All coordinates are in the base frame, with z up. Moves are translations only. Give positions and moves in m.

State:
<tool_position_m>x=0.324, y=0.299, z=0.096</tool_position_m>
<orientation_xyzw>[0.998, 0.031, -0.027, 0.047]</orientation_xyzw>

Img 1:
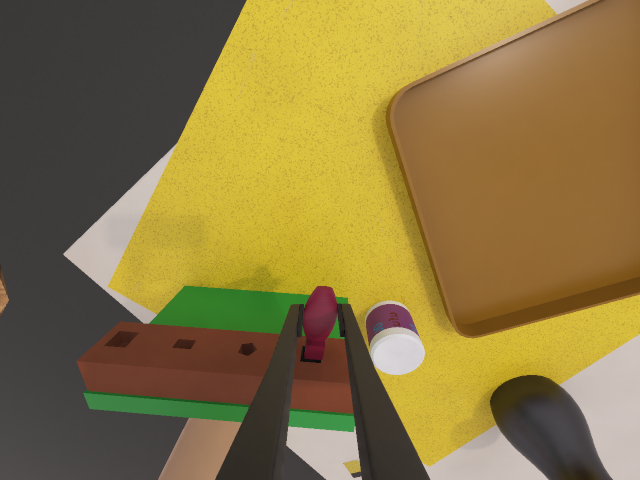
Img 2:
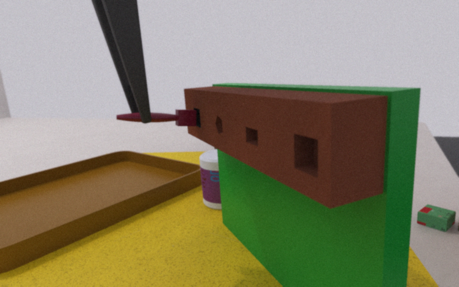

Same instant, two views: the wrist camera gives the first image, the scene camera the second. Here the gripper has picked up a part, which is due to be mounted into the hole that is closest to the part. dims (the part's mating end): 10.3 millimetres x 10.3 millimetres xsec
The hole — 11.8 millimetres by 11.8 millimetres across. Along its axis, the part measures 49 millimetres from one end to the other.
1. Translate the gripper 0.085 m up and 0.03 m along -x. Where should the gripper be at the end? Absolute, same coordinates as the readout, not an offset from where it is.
x=0.294, y=0.299, z=0.181
